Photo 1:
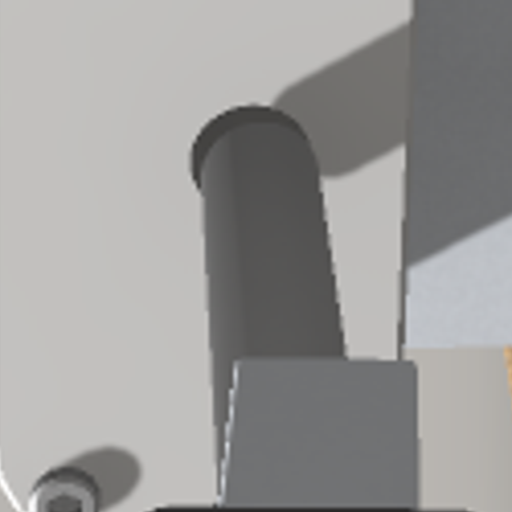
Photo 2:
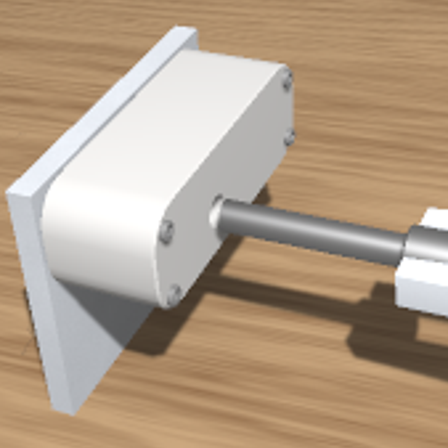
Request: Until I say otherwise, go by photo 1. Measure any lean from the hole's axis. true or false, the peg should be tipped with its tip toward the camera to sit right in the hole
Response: true
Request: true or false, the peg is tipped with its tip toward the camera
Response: false
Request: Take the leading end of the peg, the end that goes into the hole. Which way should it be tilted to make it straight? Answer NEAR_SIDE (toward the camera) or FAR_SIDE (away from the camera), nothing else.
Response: NEAR_SIDE
